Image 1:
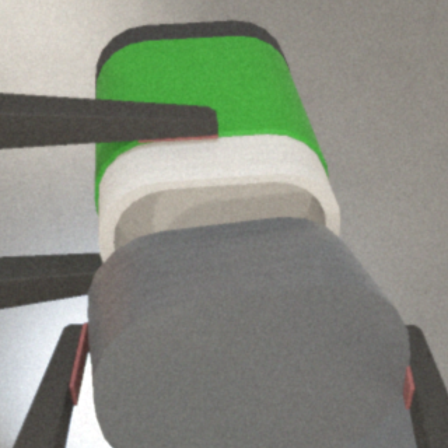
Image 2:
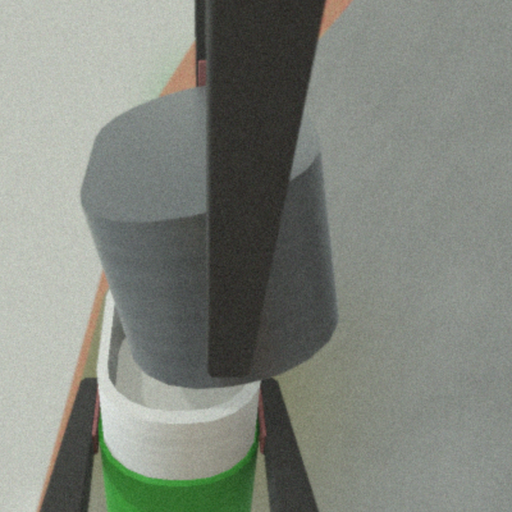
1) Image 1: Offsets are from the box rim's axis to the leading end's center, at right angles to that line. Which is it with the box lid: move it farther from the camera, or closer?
Move it closer to the camera, 9 mm.
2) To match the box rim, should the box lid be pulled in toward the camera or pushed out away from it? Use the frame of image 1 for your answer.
Pulled in
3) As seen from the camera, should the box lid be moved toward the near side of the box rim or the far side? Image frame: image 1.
near
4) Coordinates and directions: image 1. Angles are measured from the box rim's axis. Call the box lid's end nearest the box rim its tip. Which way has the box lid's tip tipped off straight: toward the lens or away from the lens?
Away from the lens, by 12°.
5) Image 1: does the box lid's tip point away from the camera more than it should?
yes
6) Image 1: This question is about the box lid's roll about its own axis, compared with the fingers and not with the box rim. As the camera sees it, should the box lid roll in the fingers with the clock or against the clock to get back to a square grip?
with the clock
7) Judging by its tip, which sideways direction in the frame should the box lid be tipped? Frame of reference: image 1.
Right
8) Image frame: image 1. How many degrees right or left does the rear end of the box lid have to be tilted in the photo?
6° left.
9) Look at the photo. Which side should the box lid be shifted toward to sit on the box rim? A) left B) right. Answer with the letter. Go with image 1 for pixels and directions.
B
